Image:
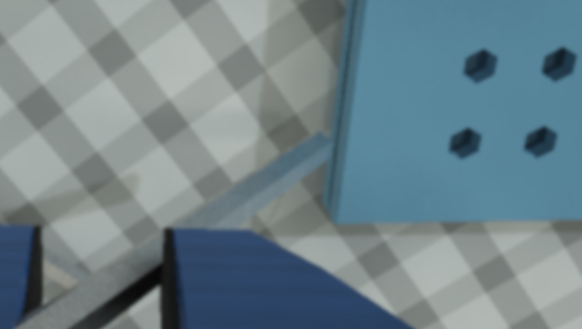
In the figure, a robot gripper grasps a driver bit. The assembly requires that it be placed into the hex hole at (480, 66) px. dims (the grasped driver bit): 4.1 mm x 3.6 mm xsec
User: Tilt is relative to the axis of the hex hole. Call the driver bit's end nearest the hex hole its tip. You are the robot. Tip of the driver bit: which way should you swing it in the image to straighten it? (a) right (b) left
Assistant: b

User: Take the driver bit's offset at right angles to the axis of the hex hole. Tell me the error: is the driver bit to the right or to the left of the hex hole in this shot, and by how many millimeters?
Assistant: To the left, 21 millimeters

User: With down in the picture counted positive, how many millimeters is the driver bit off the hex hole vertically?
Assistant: 8 mm

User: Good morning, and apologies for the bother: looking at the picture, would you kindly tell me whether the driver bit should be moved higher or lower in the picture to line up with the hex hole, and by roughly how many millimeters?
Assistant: Higher, by 8 mm

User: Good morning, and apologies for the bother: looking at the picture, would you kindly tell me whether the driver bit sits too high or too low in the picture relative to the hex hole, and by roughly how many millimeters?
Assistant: Too low, by 8 mm

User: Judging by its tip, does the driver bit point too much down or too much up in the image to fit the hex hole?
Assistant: down

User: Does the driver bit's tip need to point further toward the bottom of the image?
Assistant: No

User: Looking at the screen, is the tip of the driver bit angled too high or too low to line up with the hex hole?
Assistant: Too low
